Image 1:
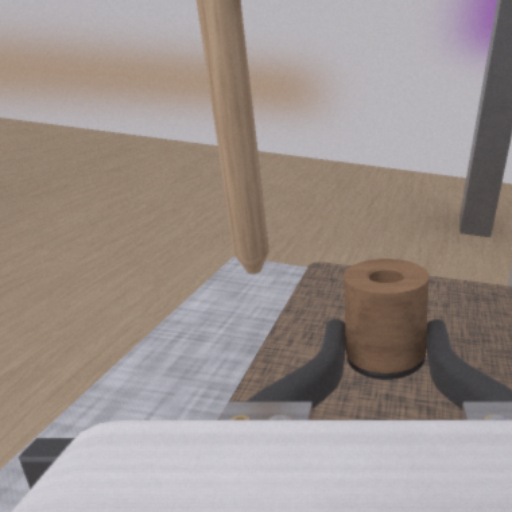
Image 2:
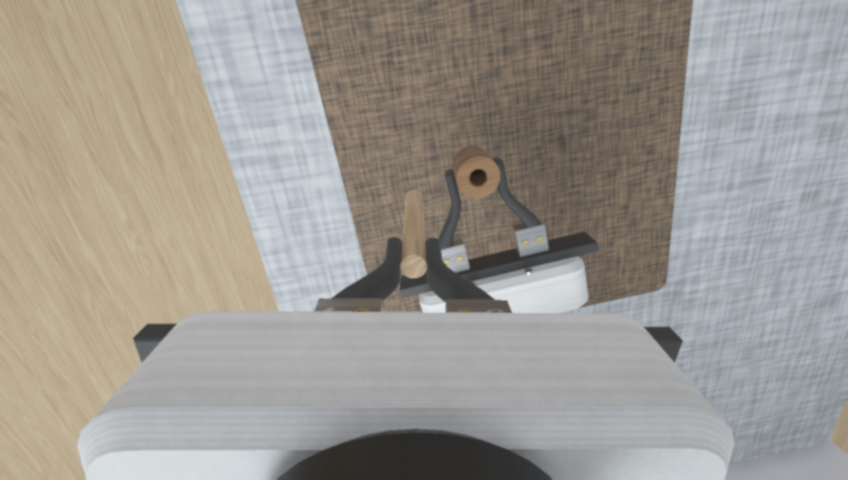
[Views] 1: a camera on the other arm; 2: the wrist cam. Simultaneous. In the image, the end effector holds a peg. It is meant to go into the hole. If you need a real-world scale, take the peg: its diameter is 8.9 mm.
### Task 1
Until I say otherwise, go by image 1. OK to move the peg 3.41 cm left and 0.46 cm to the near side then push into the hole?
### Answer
Not yet. That move goes the wrong way. Move the peg 3.41 cm right and 0.46 cm to the near side. Then push it straight in.
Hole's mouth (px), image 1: (386, 274)
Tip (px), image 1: (254, 271)
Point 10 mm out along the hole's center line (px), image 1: (386, 238)
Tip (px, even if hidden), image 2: (414, 194)
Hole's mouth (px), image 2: (478, 177)
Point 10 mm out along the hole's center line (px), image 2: (481, 183)
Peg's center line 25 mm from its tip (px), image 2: (414, 211)
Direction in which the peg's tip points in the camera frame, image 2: [-0.02, -0.42, 0.91]
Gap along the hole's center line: 0.09 cm
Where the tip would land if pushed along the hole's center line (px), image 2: (414, 194)
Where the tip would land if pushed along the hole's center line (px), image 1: (254, 274)
